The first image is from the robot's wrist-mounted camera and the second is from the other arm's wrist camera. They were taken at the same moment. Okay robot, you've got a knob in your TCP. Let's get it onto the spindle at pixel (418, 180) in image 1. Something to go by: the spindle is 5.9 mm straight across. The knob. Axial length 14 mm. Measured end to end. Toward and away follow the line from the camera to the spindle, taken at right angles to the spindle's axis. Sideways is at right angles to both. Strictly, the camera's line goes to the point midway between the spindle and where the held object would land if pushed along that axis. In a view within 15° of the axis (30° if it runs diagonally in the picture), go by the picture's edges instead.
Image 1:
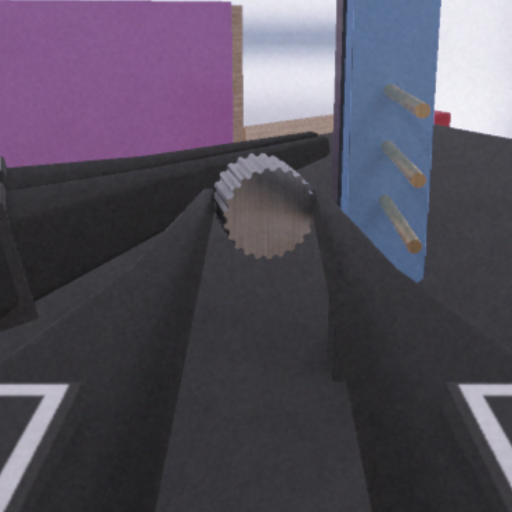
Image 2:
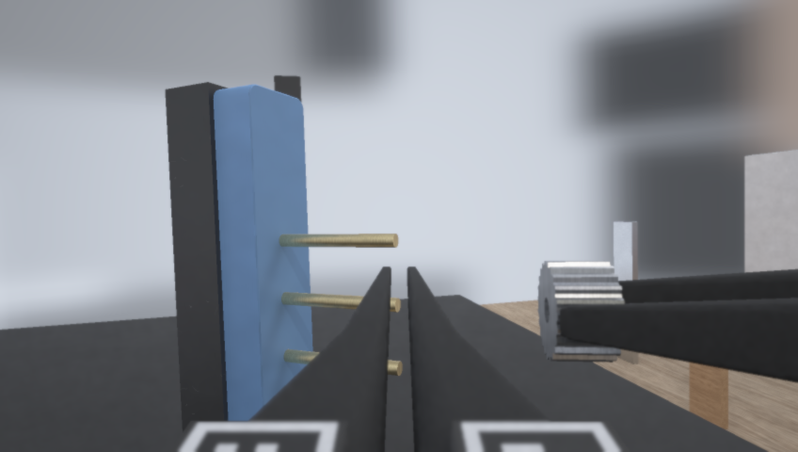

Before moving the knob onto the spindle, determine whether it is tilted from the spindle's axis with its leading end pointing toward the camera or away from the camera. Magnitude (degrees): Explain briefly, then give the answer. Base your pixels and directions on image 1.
Leading end at (255, 196)
10 mm back along its center line: (266, 208)
If it were straight, that would be at (254, 208)
The difference has a component of 5.3 px away from the camera
At about 3.81 px/mm, that's 5.3 / 3.81 = 1.4 mm
Its rear end leans asin(1.4 / 10) = 8° that way, so its leading end points toward the camera
Answer: Toward, 8°

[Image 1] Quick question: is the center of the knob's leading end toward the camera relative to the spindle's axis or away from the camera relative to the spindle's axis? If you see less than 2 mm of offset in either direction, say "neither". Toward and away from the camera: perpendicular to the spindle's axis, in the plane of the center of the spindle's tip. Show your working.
Image 1: leading end at (255, 196), spindle at (418, 180)
Image 2: leading end at (546, 310), spindle at (397, 305)
Let g be the gap along the axis, d the offset away from image 1's camera, and s the offset to the right in image 1
s ≈ -48.1 mm
In image 1 it looks -24.6 mm out along the axis: 0.38 g + 0.89 d + 0.25 s = -24.6
In image 2 it looks 36.2 mm out along the axis: 0.92 g + 0.25 d + 0.3 s = 36.2
Solving: g = 66.6 mm, d = -42.6 mm
Answer: Toward

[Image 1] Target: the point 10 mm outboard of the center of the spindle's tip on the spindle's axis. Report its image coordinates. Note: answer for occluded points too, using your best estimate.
(425, 188)

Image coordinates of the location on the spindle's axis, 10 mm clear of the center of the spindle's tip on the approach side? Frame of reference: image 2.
(420, 306)

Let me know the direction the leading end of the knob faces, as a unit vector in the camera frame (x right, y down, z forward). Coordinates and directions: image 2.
[-0.99, 0.01, 0.11]

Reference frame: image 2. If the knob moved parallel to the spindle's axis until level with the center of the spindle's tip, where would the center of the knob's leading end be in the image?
(315, 297)

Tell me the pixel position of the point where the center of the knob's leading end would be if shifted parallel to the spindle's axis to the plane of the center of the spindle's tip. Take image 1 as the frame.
(257, 141)

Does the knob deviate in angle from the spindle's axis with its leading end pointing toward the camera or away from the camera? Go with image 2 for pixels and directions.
Toward

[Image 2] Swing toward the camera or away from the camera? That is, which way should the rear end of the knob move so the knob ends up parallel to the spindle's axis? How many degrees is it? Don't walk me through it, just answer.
Toward, 16°
